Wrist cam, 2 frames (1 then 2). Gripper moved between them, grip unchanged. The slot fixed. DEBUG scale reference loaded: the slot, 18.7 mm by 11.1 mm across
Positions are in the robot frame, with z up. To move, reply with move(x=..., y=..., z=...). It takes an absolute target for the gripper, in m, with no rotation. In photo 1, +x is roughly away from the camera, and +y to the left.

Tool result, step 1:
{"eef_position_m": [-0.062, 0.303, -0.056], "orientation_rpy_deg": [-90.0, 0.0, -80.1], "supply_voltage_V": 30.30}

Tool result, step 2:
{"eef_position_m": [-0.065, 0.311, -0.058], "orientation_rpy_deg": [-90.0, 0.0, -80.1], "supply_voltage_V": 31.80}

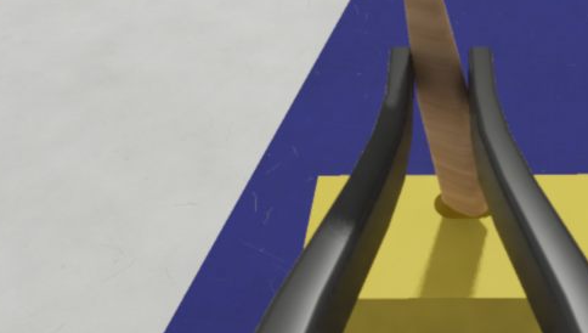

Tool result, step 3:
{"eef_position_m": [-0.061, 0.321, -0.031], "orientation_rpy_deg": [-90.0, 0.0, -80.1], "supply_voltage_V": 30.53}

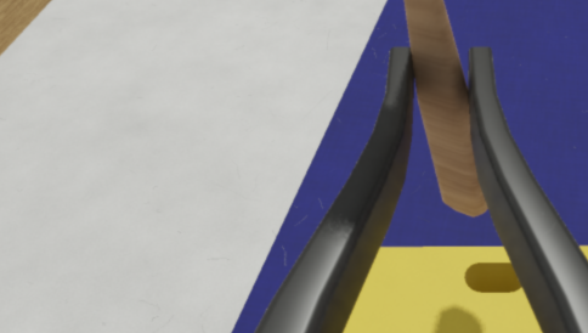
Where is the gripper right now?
[-0.061, 0.321, -0.031]
